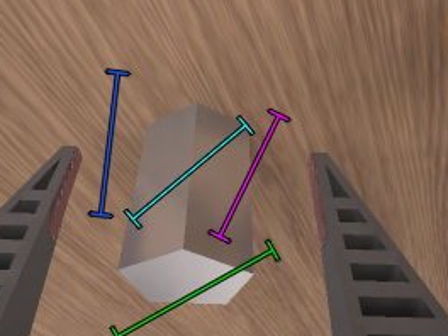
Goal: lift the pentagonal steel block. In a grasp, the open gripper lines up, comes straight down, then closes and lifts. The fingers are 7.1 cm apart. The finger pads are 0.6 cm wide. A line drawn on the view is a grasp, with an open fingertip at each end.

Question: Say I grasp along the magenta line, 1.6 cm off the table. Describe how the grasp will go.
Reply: It's held firmly, and lifts cleanly.
